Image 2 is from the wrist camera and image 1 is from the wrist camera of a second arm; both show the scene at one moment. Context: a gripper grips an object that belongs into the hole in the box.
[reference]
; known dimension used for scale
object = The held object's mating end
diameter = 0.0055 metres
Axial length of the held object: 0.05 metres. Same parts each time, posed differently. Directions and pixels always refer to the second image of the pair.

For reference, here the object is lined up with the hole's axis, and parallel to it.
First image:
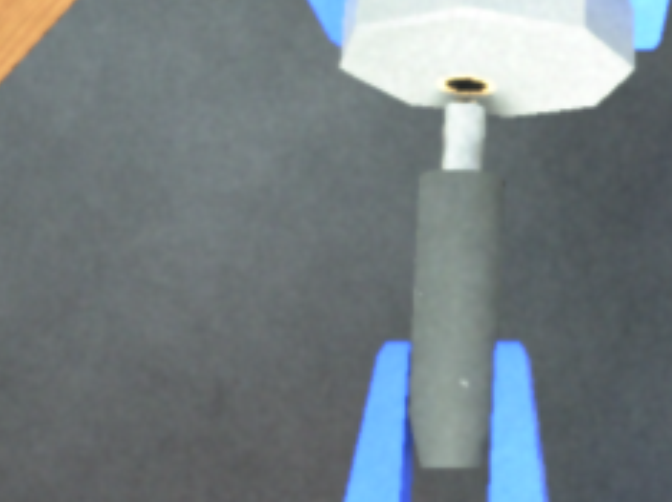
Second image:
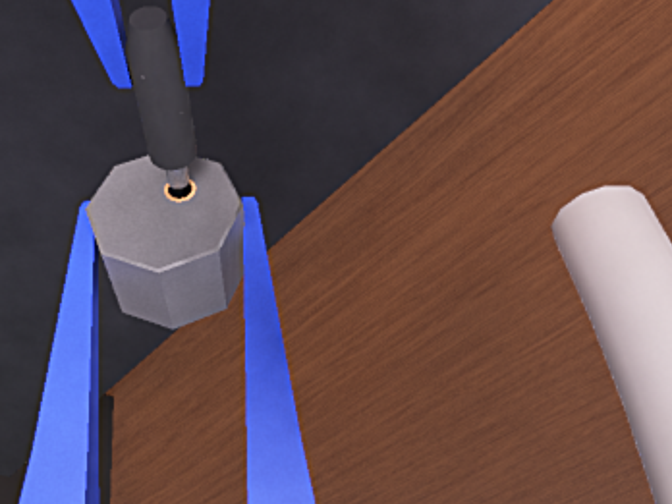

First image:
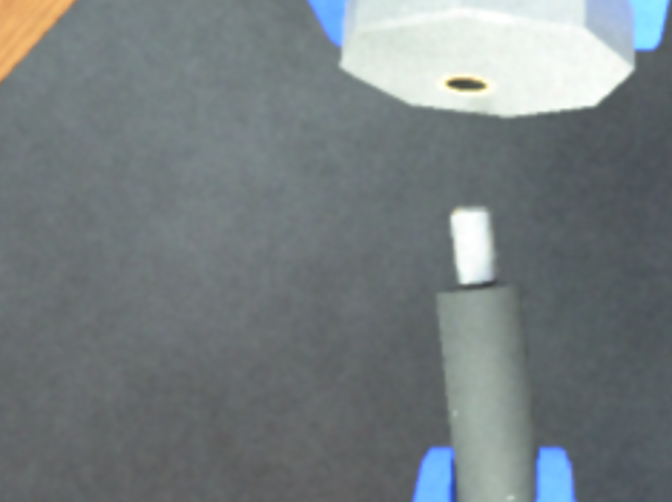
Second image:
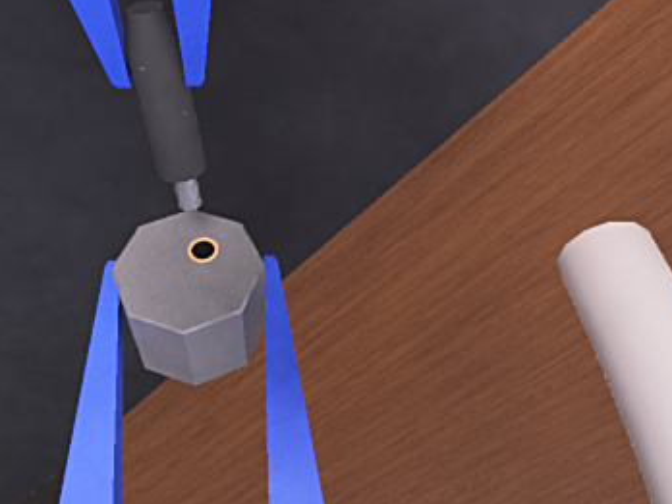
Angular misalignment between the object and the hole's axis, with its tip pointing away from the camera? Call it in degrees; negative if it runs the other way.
-15

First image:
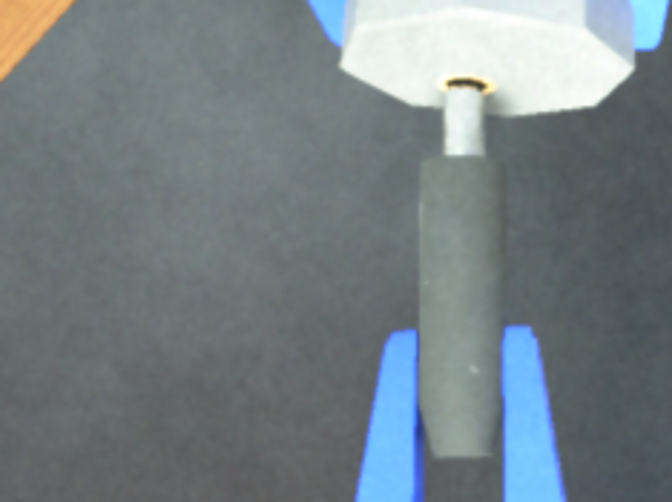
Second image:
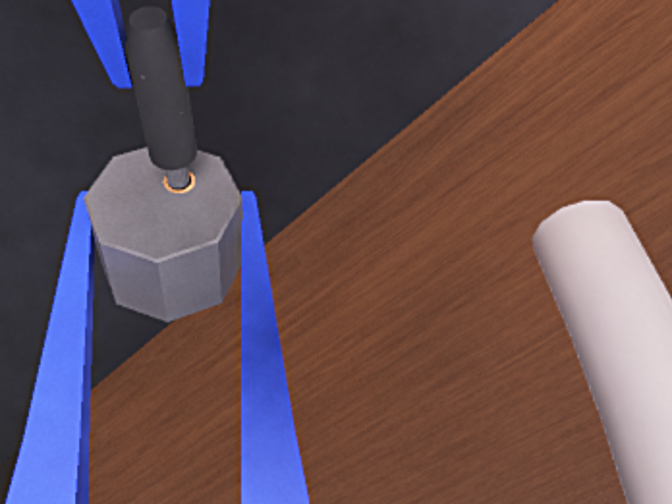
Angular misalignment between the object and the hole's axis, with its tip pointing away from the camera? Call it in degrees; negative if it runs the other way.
1

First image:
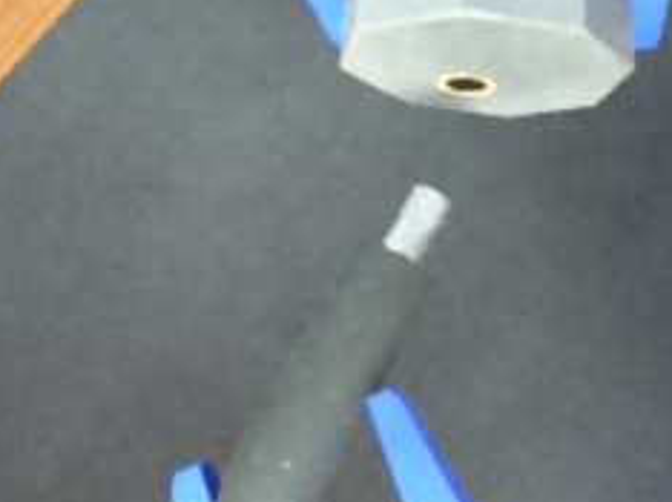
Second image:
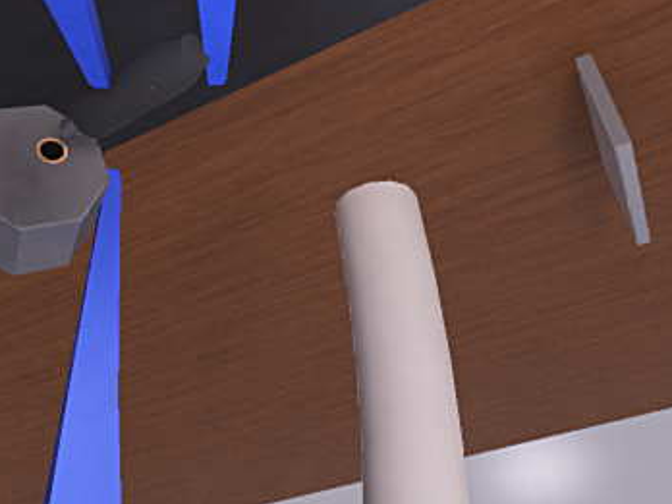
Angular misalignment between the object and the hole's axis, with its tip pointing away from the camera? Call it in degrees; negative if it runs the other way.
8

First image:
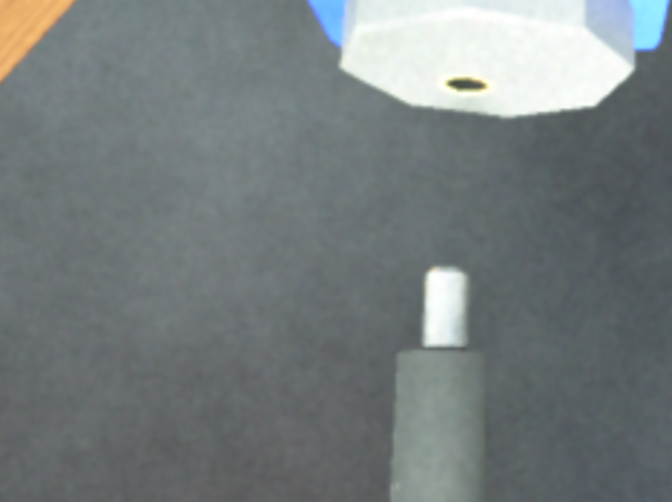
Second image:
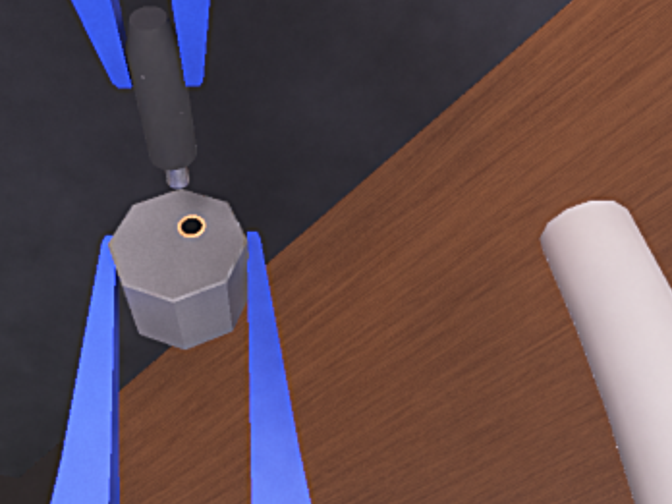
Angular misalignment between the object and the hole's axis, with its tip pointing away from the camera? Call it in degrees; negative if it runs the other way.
0

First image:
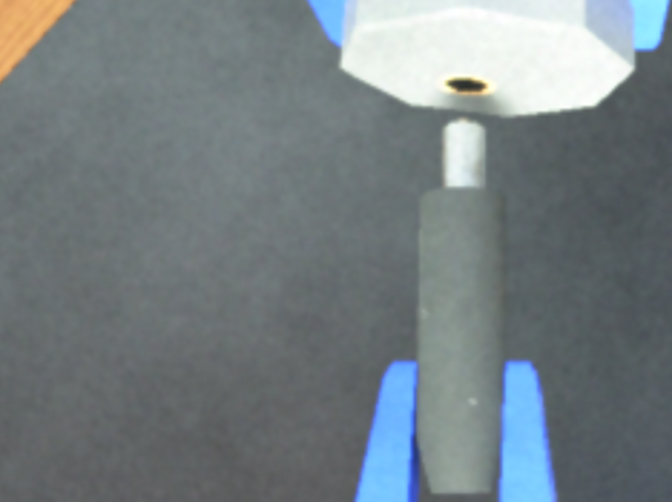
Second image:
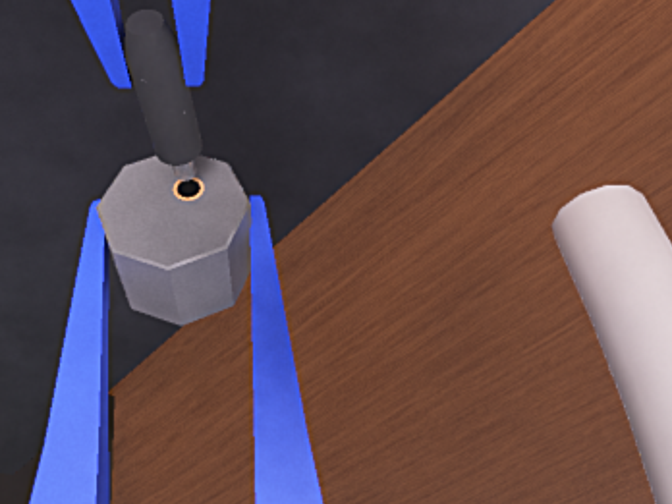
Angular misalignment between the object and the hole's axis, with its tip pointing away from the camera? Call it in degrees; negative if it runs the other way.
4
